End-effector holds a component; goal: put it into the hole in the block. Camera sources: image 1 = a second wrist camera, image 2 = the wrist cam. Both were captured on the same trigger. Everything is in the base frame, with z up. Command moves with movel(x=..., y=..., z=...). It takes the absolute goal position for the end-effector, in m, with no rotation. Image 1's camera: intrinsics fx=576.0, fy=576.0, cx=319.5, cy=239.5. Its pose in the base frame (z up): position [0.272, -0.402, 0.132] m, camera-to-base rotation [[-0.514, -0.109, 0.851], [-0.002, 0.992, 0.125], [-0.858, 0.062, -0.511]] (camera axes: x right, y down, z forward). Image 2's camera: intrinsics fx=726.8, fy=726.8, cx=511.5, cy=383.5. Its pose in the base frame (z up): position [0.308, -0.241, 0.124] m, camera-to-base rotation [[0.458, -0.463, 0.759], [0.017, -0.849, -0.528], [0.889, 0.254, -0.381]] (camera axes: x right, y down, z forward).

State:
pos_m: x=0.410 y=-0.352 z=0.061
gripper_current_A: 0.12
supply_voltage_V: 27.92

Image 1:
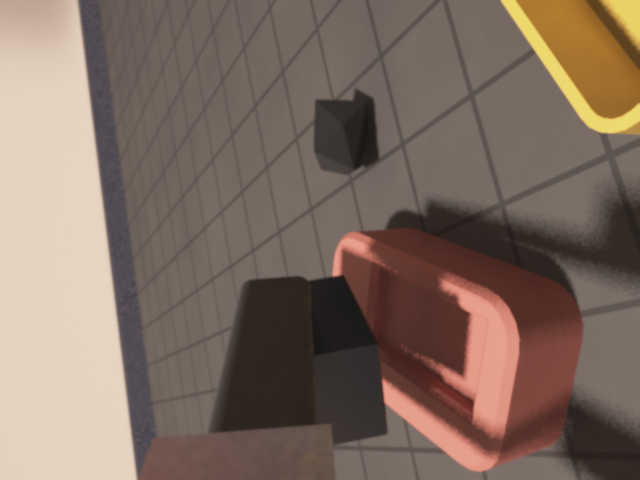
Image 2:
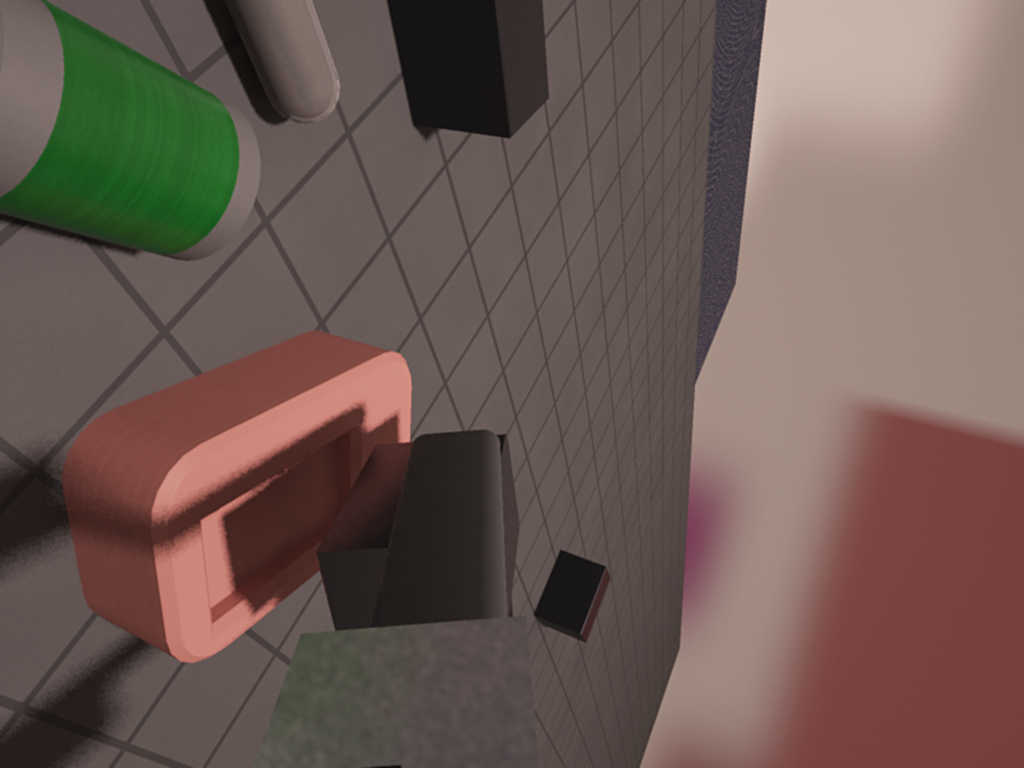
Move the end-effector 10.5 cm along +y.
movel(x=0.410, y=-0.247, z=0.061)
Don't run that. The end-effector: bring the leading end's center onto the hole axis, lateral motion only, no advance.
movel(x=0.409, y=-0.353, z=0.061)
